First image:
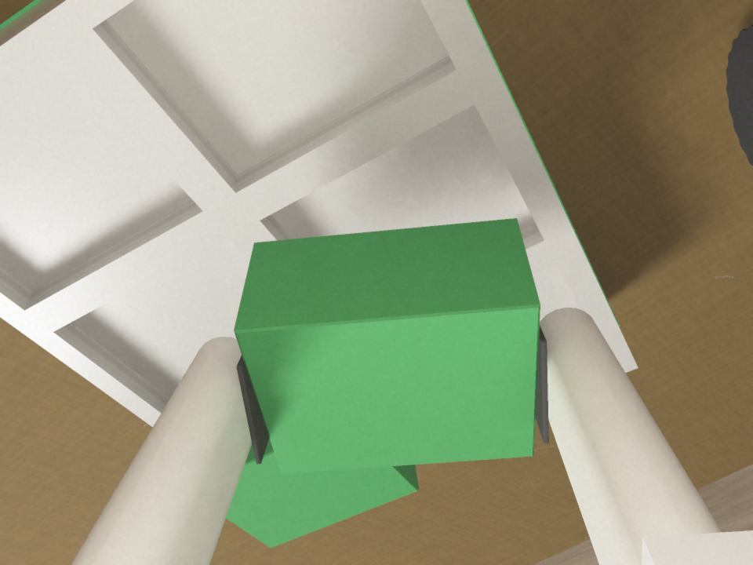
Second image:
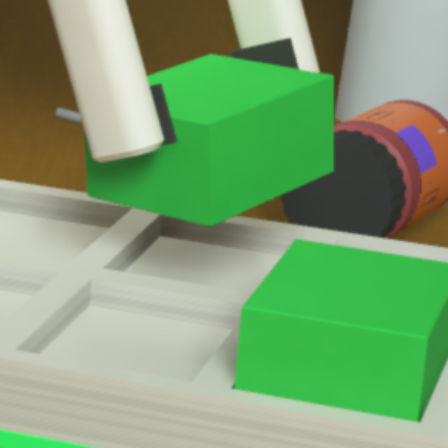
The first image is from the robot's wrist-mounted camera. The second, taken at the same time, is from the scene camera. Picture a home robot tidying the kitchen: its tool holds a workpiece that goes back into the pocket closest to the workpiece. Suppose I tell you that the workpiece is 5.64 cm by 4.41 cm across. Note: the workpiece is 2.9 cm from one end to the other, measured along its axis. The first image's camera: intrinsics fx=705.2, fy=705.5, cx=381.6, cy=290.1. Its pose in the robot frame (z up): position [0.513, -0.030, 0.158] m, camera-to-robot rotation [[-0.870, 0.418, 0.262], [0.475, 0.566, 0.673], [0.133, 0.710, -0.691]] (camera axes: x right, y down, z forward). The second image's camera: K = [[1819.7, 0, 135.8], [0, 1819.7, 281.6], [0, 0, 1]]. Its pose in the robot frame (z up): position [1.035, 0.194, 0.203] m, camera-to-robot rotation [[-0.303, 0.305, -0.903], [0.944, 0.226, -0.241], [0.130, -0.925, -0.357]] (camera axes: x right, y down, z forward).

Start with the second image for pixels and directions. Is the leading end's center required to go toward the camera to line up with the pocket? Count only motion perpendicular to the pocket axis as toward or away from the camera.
No
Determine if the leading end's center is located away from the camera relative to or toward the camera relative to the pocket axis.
Toward
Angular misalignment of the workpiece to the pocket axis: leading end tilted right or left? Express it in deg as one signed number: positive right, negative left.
6
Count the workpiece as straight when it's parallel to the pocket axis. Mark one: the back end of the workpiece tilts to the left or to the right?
left
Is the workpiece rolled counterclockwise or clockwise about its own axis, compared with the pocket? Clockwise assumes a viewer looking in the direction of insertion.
Clockwise
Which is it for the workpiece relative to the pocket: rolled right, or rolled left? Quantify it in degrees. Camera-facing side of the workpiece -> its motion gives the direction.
Left, 23 degrees
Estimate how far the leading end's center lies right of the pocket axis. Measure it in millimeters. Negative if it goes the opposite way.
0
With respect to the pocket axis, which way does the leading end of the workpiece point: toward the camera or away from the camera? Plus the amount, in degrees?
Away, 2 degrees
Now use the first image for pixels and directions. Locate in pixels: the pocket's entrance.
(407, 230)
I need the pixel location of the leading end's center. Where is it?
(394, 306)
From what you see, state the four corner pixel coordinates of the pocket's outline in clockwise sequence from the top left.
(259, 220), (474, 104), (544, 240), (354, 329)
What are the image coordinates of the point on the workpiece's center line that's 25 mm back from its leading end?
(396, 386)
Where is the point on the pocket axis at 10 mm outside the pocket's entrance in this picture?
(412, 255)
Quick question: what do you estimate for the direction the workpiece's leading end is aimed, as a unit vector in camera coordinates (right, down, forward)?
[0.00, -0.64, 0.77]
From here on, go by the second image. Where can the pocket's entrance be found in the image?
(208, 250)
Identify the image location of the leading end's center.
(212, 184)
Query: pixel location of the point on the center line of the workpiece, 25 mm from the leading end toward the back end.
(210, 99)
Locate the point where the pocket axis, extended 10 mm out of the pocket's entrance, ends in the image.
(210, 218)
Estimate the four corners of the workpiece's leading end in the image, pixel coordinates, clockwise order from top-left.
(87, 197), (212, 146), (333, 172), (211, 227)
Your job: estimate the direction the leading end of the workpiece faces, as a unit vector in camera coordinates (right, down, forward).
[0.04, 0.93, 0.37]
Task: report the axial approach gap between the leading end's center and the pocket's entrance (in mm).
22 mm
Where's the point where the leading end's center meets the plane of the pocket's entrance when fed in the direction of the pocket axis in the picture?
(206, 259)
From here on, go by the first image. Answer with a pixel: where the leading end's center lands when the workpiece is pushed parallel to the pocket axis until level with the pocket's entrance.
(384, 247)
